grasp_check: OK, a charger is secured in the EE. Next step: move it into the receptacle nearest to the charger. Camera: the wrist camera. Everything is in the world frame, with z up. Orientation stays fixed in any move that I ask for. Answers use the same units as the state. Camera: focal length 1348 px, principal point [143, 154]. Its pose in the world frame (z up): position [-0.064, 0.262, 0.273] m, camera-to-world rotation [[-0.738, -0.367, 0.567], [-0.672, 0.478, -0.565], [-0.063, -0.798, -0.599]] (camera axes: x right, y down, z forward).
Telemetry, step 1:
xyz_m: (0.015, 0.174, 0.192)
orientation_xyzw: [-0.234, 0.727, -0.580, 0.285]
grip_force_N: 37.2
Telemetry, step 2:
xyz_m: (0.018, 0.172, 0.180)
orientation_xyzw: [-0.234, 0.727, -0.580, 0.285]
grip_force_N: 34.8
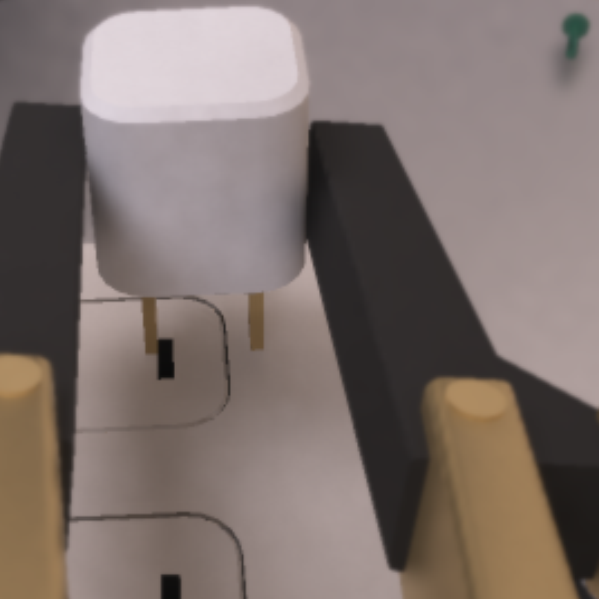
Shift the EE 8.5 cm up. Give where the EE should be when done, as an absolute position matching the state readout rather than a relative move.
(0.018, 0.172, 0.265)
